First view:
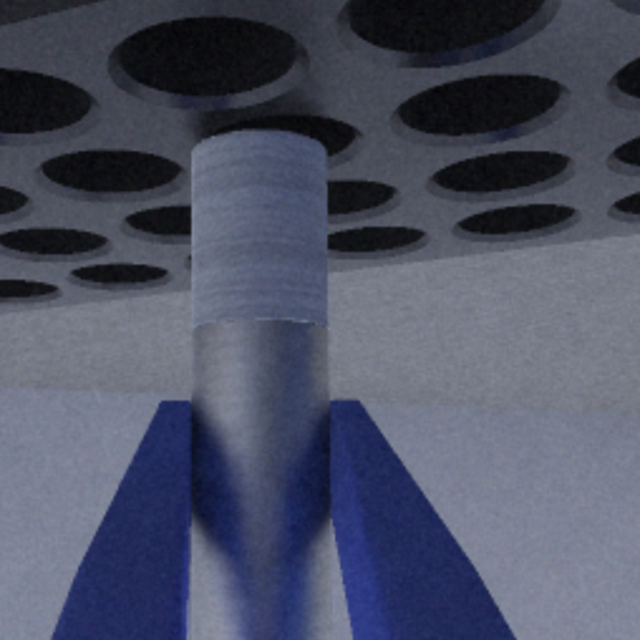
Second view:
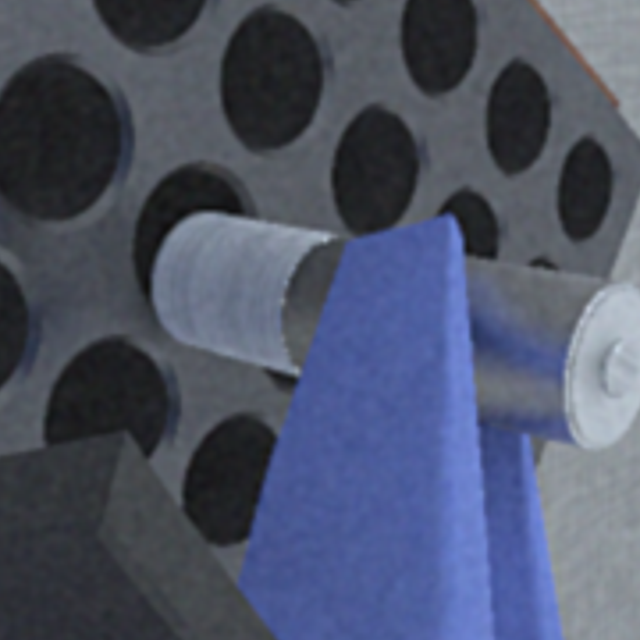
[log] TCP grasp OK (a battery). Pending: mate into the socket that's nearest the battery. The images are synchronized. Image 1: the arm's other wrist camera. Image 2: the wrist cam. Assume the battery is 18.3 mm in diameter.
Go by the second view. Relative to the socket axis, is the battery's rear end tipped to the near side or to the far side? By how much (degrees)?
Far side, 2 degrees
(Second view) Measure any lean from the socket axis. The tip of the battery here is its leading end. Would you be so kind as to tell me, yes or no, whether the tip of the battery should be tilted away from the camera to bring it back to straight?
Yes
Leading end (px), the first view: (258, 152)
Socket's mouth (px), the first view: (282, 148)
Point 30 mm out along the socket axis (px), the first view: (291, 361)
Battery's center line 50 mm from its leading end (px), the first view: (260, 523)
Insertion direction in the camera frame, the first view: [-0.03, -0.99, 0.12]
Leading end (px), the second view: (202, 278)
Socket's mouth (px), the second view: (198, 243)
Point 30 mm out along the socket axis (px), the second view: (352, 274)
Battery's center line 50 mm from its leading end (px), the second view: (499, 344)
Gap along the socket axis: 1.7 mm
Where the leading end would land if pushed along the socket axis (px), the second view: (194, 277)
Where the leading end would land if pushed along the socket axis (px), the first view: (258, 140)
